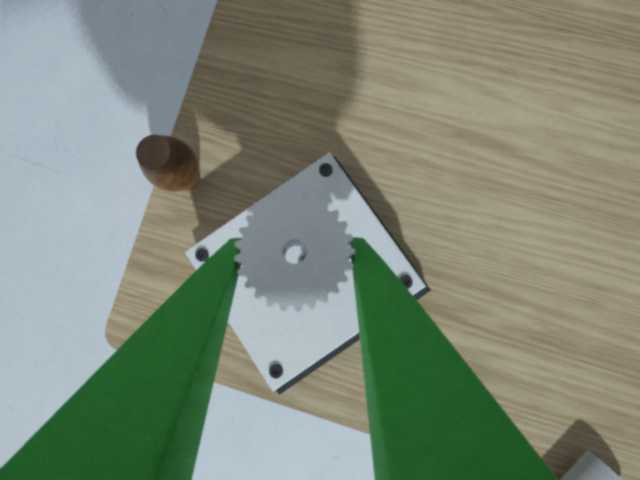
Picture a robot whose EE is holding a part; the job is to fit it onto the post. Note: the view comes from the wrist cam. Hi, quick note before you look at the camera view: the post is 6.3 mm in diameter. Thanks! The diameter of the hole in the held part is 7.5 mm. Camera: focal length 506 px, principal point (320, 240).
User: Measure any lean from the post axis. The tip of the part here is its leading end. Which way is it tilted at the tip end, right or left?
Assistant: left
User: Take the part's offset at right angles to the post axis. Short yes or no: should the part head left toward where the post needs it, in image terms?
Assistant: No
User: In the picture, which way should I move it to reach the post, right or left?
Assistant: right
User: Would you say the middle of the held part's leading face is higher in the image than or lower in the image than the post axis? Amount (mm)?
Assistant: higher, 1 mm
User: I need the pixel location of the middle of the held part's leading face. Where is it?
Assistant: (296, 256)
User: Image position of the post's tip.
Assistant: (306, 260)
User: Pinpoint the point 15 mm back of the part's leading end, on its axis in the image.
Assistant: (294, 251)
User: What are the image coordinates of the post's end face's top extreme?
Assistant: (306, 254)
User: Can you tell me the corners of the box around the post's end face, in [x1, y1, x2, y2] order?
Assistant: [300, 254, 311, 265]
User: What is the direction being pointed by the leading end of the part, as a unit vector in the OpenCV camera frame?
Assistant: [0.00, 0.14, 0.99]
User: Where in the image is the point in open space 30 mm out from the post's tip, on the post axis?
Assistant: (293, 250)
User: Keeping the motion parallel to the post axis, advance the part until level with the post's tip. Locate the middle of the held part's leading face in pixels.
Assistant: (298, 257)
